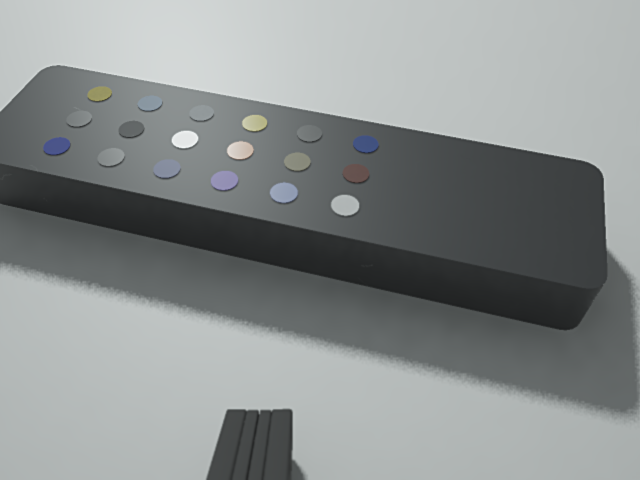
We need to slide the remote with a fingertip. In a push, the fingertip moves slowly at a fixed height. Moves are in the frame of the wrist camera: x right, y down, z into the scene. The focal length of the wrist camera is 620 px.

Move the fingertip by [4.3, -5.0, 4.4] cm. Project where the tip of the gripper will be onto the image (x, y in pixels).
[429, 202]

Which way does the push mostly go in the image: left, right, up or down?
up

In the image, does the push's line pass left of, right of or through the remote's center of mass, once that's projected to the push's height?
Right of it

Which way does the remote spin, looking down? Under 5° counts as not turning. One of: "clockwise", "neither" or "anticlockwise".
anticlockwise
